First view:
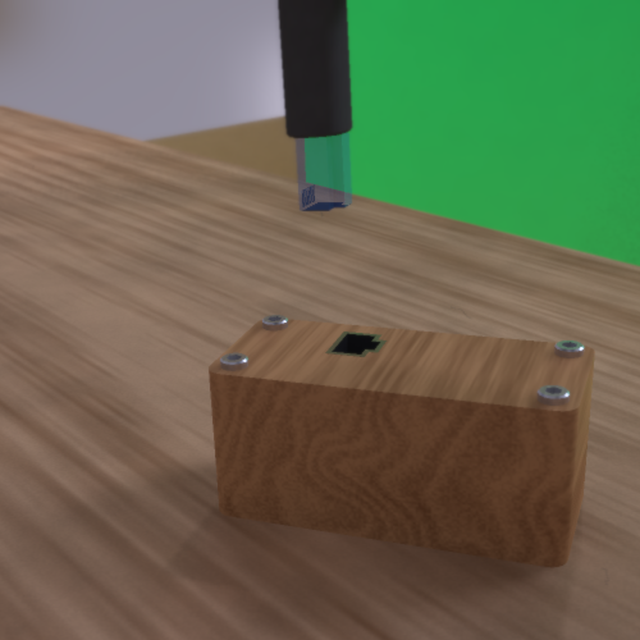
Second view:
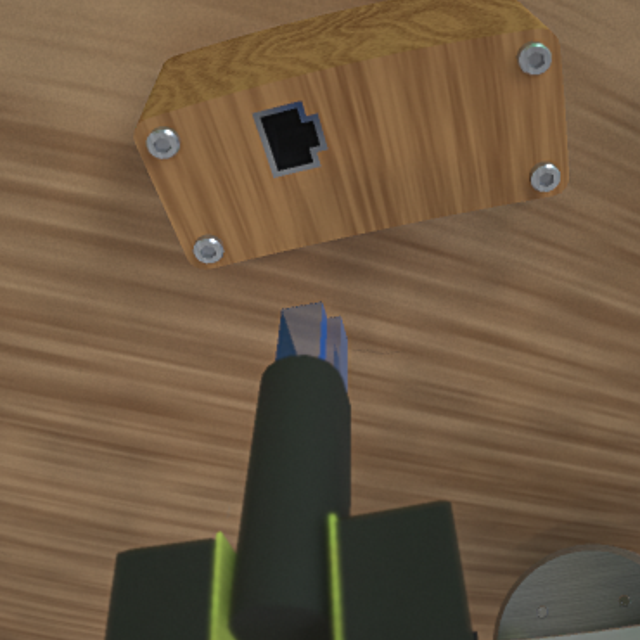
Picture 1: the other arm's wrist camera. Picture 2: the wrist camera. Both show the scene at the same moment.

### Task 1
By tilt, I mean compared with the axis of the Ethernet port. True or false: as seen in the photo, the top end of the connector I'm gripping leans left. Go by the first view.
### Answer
True
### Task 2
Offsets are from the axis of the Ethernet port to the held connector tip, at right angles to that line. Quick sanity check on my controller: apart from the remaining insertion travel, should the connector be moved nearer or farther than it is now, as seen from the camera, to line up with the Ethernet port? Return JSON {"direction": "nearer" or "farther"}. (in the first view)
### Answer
{"direction": "farther"}
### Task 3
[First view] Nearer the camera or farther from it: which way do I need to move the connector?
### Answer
Farther from it.
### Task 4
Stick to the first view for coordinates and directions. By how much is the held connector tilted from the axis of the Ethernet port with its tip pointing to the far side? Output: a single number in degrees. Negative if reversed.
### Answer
-5
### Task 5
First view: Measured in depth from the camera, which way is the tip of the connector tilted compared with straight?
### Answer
Toward the camera
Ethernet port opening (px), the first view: (353, 344)
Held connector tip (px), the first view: (323, 206)
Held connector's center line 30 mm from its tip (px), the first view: (315, 57)
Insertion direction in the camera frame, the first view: [0.05, 0.91, 0.40]
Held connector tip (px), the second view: (311, 332)
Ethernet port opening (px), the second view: (287, 140)
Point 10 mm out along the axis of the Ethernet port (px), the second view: (287, 163)
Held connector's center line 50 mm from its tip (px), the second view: (291, 607)
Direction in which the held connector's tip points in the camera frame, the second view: [0.06, -0.68, 0.73]
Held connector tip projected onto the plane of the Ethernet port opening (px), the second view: (305, 212)
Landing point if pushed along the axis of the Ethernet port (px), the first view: (328, 370)
